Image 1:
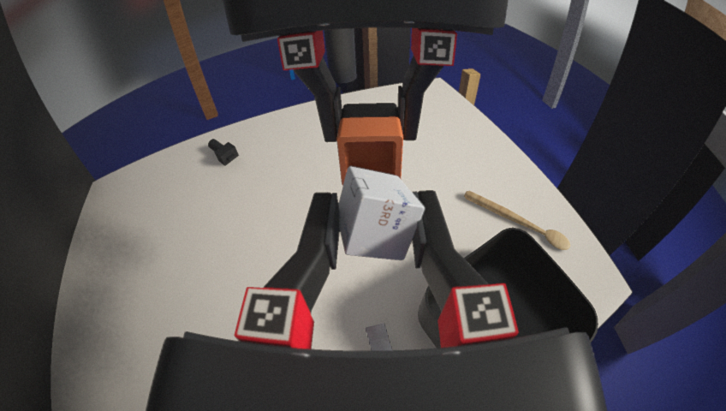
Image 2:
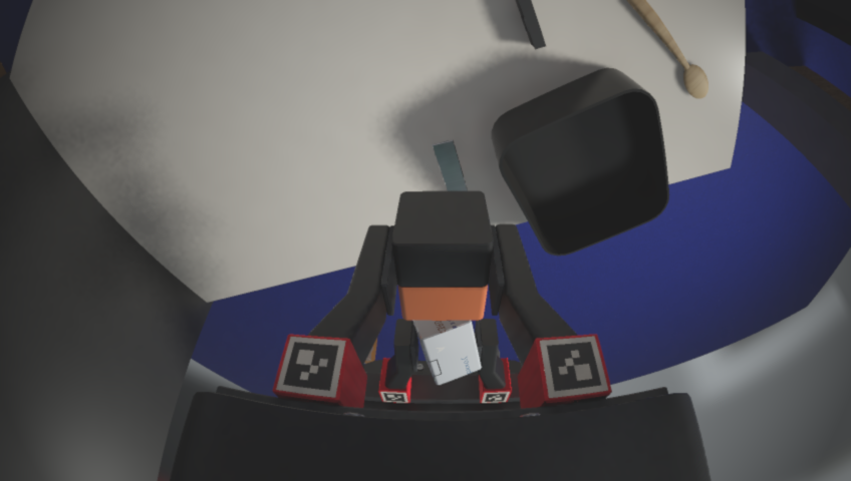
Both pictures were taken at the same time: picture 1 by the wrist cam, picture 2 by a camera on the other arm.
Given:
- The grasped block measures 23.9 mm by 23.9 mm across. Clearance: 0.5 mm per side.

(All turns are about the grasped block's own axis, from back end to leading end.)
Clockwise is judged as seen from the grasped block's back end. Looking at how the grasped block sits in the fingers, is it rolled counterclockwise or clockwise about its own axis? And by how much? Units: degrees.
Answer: Clockwise, 17.4°
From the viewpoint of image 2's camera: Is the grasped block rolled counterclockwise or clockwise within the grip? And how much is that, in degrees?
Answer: Counterclockwise, 17.4°
